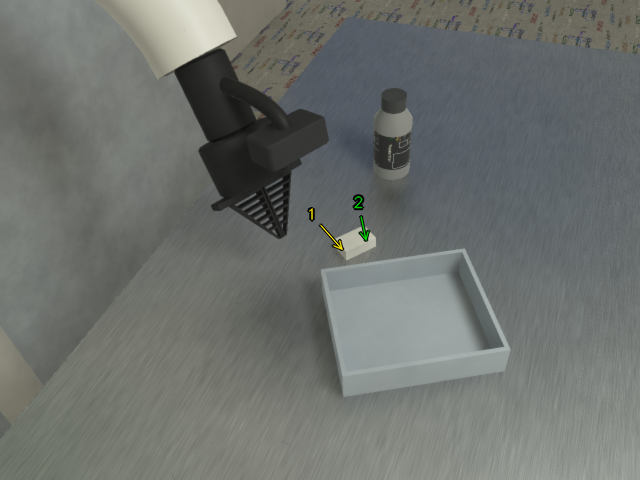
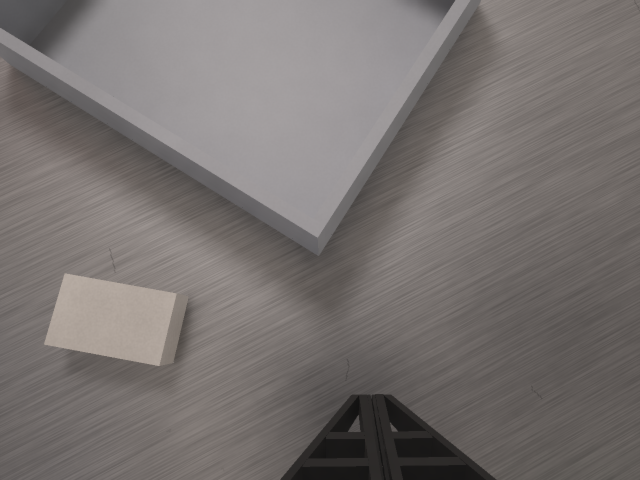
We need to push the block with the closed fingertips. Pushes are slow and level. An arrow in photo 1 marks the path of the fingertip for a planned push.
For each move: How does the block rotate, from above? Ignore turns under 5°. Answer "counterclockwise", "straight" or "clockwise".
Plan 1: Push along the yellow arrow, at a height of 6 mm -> counterclockwise
